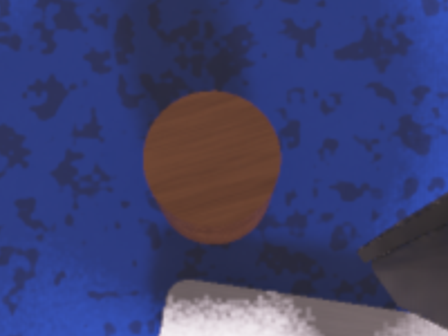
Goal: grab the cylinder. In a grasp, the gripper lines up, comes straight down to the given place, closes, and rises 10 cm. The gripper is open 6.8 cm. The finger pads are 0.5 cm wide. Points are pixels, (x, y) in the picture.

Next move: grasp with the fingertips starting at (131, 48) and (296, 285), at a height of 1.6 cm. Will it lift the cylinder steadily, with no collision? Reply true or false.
true
